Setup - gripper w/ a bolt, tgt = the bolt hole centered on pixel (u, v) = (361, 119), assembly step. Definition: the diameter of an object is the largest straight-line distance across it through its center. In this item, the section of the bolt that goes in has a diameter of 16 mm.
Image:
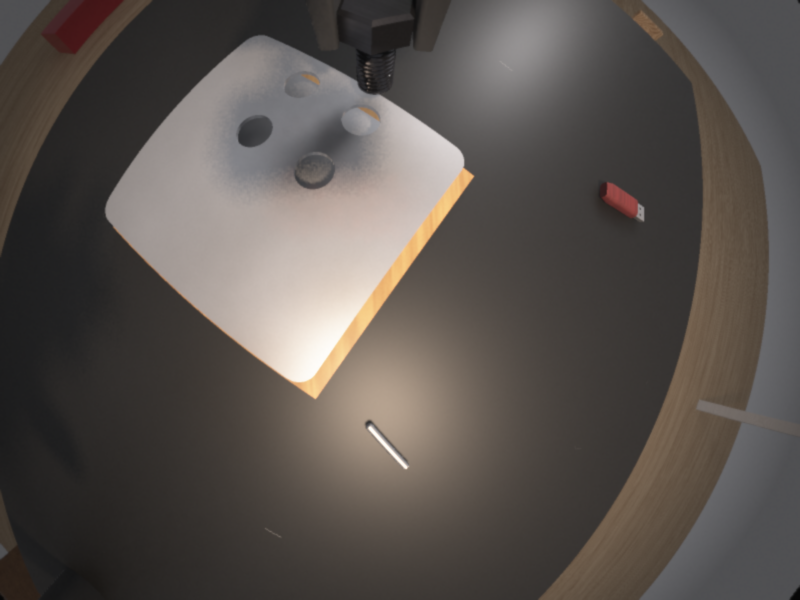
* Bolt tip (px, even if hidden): [375, 82]
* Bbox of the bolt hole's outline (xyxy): [341, 104, 380, 135]
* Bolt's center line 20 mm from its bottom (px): [375, 51]
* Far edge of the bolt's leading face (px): [376, 71]
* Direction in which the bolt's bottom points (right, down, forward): [-0.07, 0.04, 1.00]
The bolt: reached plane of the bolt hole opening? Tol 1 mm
No
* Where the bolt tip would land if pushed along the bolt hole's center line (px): [372, 95]
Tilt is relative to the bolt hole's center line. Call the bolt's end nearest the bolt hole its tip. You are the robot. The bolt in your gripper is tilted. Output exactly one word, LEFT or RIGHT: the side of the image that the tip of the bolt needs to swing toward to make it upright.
LEFT
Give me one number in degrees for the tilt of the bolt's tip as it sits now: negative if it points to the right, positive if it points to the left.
-5.3°
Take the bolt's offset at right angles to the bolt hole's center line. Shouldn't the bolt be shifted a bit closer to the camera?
Yes
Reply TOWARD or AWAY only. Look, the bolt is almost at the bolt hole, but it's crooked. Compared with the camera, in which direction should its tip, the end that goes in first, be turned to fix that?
AWAY
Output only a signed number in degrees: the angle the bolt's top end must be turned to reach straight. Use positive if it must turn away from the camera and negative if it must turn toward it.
-1.5
